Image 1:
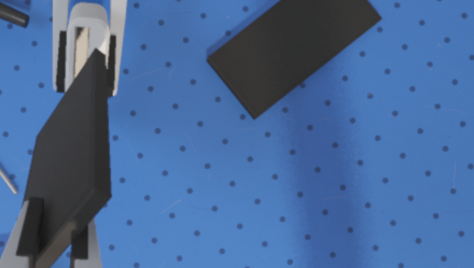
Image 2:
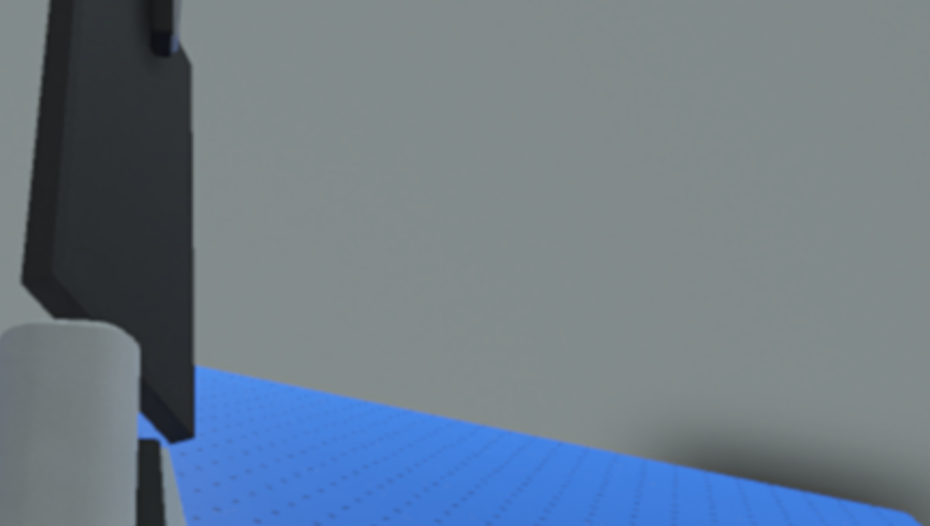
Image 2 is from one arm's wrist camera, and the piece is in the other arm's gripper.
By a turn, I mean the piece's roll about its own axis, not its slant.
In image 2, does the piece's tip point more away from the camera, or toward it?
toward
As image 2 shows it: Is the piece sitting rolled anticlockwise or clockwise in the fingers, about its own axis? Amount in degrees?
30° anticlockwise
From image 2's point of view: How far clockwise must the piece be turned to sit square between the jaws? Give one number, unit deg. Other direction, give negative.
30
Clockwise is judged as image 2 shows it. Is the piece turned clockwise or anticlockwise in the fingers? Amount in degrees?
30° anticlockwise
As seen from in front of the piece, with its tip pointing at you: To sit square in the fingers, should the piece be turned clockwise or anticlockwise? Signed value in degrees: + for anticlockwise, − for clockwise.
-30
